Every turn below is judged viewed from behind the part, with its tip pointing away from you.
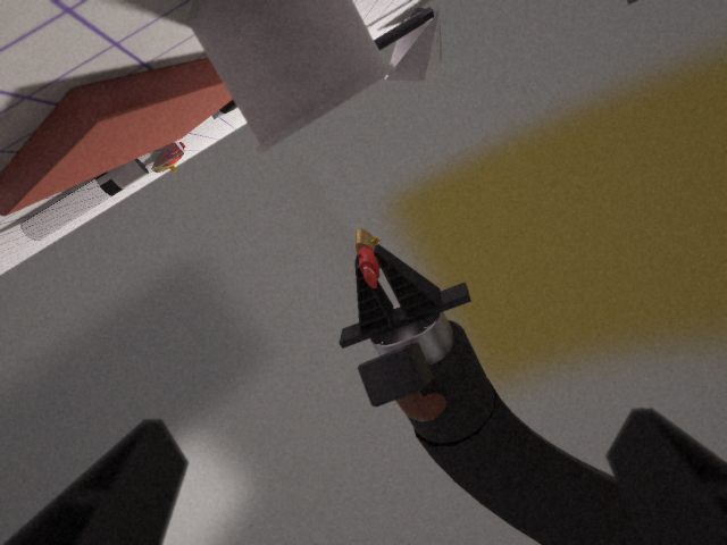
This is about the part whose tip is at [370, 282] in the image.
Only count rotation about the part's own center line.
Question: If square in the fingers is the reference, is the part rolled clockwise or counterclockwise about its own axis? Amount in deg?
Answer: 12° clockwise
